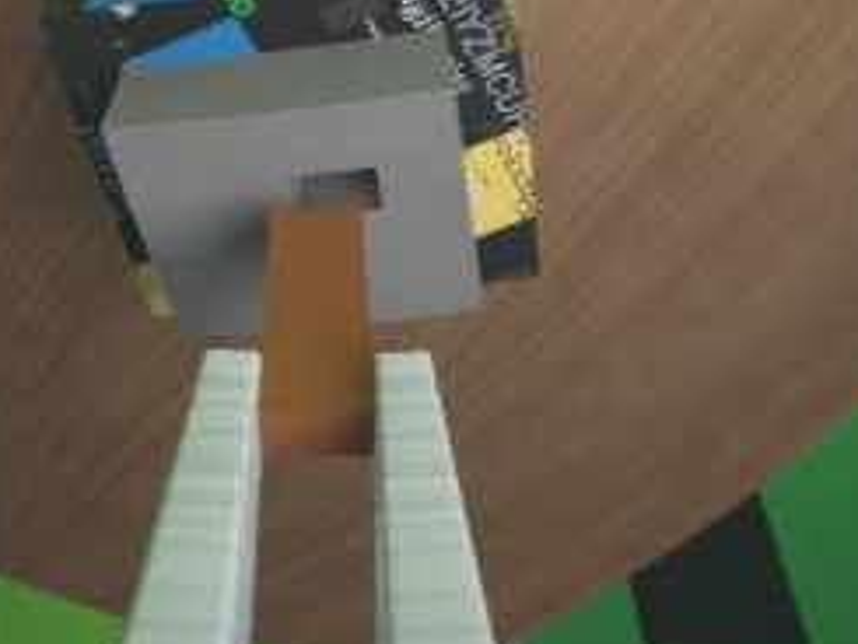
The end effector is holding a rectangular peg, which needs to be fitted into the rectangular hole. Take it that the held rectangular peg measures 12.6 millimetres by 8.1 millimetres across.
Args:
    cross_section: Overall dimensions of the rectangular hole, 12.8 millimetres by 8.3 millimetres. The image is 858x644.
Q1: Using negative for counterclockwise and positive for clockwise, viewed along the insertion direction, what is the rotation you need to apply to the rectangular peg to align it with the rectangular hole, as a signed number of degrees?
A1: -10°

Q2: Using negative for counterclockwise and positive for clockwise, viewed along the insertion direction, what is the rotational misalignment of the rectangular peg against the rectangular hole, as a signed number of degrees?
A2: +10°

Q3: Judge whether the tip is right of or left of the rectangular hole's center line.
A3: left

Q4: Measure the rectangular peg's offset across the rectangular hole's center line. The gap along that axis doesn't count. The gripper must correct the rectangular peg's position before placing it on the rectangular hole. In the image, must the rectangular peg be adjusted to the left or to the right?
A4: To the right

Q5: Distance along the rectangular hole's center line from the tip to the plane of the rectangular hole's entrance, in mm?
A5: 5.7 mm

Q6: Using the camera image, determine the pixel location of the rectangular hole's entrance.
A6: (336, 193)

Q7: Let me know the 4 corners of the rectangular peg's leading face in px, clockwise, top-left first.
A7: (271, 209), (362, 208), (362, 252), (273, 252)

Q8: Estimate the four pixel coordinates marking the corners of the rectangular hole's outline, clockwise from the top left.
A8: (286, 177), (375, 166), (384, 208), (298, 218)

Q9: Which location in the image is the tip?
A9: (317, 231)

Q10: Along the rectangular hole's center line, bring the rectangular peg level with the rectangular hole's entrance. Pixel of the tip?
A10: (318, 205)

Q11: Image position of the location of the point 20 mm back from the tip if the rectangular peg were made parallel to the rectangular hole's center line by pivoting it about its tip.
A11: (312, 336)

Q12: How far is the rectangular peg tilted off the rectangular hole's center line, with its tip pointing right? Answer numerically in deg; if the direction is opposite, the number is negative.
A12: -1

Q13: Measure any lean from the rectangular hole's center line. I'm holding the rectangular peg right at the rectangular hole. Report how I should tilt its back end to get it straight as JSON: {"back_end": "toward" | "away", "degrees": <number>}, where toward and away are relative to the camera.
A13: {"back_end": "away", "degrees": 4}

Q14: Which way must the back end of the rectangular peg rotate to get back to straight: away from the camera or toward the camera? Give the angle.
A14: Away from the camera, 4°

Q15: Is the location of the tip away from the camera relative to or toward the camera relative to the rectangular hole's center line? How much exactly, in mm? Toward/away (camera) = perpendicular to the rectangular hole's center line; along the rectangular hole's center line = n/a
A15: 2.4 mm away

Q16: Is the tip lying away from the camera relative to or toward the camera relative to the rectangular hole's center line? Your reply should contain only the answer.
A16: away
